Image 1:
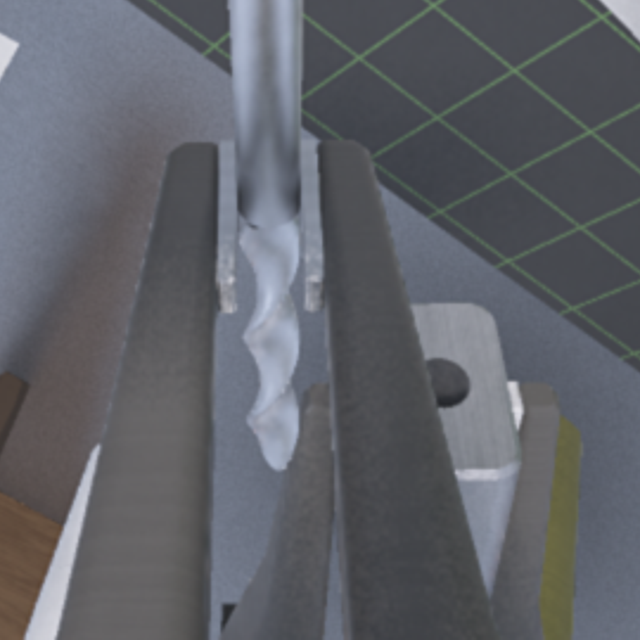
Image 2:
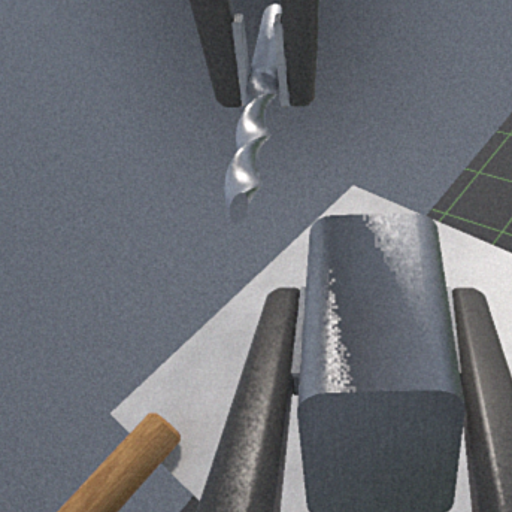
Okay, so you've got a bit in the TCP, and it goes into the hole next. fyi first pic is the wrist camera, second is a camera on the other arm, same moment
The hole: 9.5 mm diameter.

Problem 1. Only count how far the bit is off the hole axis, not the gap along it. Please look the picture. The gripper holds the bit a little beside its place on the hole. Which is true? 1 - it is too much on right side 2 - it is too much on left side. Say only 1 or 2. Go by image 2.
2

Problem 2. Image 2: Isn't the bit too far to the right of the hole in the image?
No

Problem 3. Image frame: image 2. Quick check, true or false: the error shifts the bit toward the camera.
True
